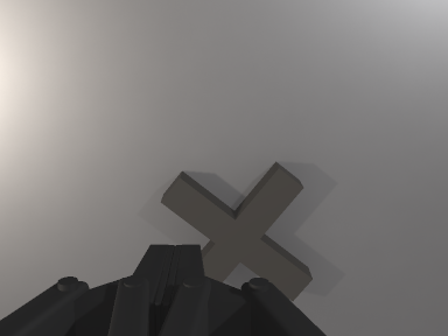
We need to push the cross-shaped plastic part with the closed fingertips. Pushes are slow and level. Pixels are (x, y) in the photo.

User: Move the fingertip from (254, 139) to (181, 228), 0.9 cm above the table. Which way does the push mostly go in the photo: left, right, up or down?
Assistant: down

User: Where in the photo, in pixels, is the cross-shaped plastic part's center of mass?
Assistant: (237, 236)

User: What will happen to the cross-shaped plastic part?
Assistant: It slides, and turns counterclockwise by about 40° (seen from above).
